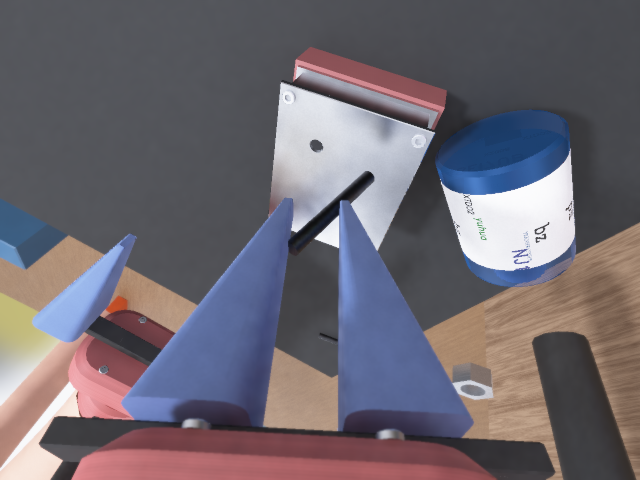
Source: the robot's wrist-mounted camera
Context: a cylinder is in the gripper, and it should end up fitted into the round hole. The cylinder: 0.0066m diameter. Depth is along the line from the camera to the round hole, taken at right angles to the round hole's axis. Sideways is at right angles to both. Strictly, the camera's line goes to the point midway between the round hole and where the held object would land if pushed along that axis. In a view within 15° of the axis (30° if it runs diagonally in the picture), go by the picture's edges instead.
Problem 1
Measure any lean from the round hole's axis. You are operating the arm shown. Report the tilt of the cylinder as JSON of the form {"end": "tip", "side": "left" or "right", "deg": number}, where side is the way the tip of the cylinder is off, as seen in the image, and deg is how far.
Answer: {"end": "tip", "side": "right", "deg": 18}
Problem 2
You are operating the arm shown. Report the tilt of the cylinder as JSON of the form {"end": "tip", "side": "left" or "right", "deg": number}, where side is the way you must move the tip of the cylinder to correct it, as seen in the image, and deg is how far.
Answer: {"end": "tip", "side": "left", "deg": 18}
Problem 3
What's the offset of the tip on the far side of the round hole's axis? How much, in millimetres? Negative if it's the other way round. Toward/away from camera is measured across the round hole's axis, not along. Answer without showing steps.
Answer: -13
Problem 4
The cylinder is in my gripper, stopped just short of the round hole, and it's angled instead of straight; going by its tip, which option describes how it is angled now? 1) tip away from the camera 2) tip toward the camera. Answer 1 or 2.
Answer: 2
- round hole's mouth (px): (316, 146)
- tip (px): (368, 177)
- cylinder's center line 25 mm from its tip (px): (336, 206)
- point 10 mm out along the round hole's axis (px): (310, 155)
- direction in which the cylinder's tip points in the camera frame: [0.62, -0.60, 0.50]
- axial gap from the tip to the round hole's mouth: 21 mm
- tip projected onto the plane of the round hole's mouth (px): (377, 154)
